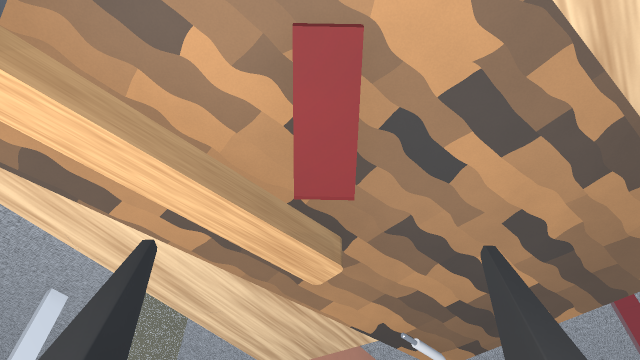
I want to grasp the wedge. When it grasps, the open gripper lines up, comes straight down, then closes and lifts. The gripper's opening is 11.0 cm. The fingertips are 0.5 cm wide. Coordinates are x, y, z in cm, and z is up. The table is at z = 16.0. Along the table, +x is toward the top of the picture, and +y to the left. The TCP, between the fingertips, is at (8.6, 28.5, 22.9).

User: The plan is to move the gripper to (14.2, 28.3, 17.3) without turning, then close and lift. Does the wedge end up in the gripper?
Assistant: No

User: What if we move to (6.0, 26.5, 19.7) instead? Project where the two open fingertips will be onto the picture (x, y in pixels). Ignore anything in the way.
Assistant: (240, 223) and (491, 228)

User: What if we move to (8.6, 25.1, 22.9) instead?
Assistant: (253, 244) and (580, 250)
